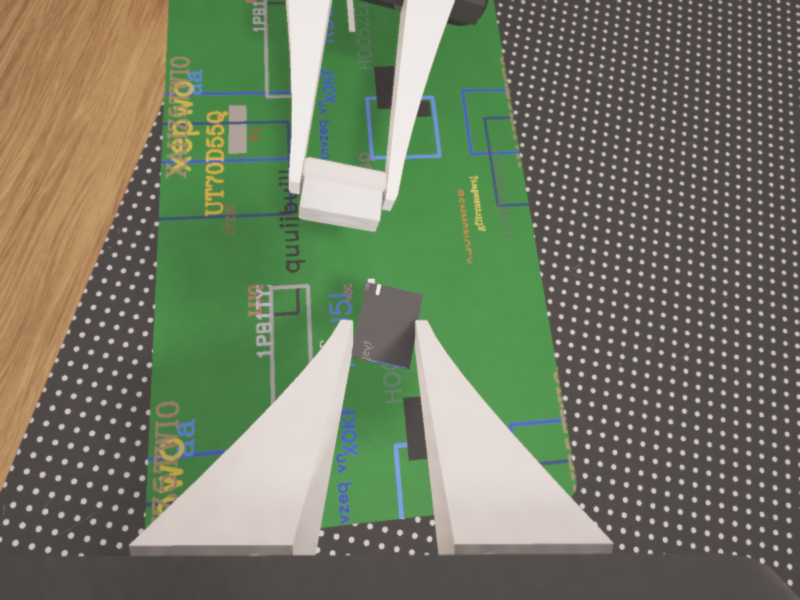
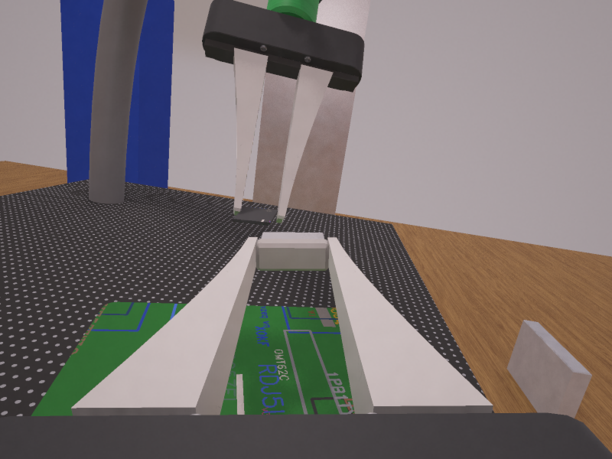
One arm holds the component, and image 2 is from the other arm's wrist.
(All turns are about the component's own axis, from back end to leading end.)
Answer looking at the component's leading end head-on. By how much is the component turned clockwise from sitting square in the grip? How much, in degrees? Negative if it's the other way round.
-8
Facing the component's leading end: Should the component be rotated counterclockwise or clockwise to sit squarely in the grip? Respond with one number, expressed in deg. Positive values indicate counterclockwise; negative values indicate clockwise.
-8
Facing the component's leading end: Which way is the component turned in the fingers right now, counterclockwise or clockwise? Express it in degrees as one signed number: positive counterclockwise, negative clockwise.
8
